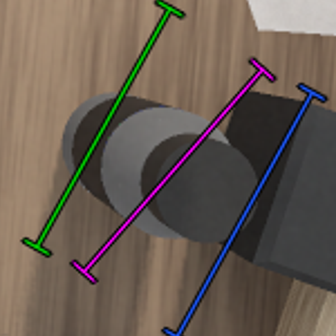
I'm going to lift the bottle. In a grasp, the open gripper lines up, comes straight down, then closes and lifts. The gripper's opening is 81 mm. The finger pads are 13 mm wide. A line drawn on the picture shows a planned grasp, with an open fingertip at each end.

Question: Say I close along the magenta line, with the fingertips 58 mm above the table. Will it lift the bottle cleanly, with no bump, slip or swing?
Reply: Yes
